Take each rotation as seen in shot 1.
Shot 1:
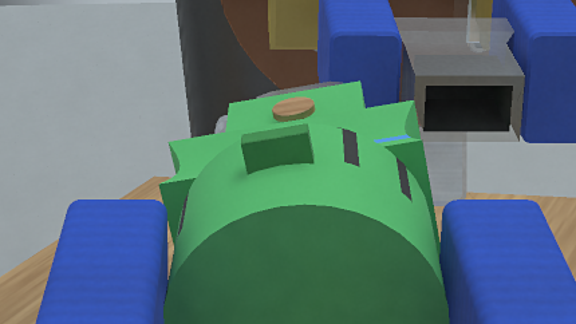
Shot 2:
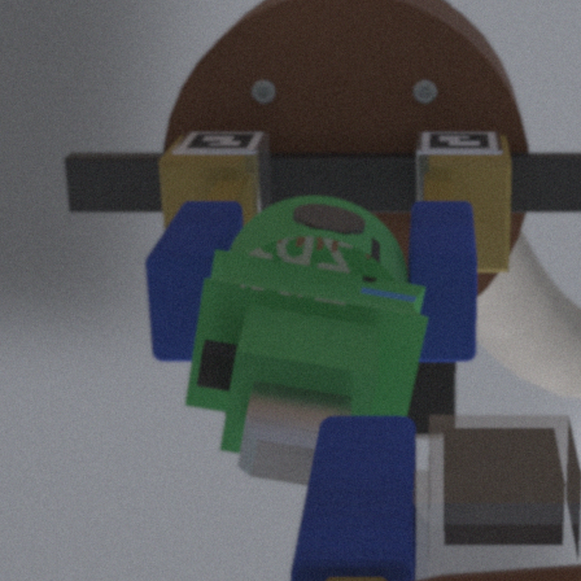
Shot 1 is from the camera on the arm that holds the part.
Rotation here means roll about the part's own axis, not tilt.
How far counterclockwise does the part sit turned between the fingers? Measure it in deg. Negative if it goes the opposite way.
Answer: 12
